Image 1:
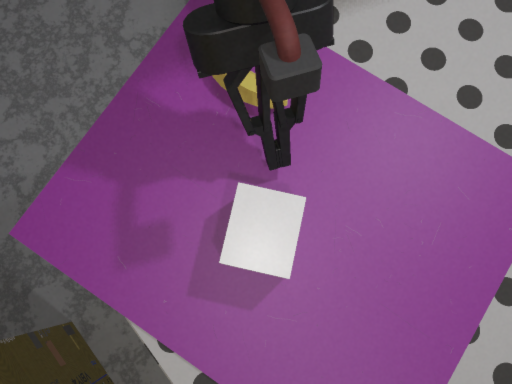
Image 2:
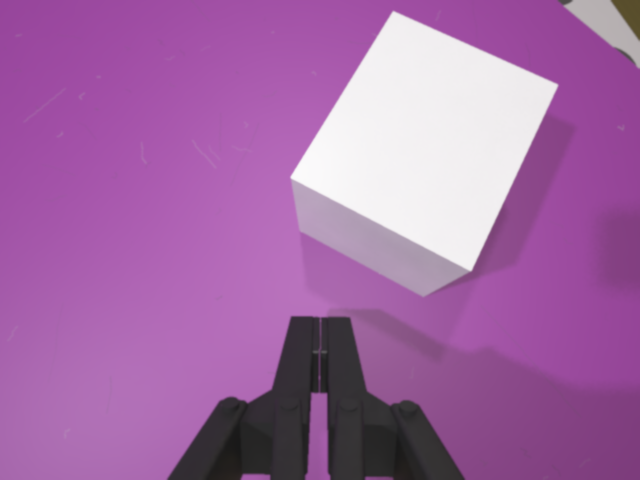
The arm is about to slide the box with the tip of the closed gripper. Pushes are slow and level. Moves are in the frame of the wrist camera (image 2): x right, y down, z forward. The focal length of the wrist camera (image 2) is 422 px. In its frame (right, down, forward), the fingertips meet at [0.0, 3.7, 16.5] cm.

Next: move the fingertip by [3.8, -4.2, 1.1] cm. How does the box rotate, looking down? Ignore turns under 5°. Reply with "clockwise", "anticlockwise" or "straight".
anticlockwise

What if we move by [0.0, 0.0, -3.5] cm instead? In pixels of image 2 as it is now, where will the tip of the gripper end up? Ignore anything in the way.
[320, 361]
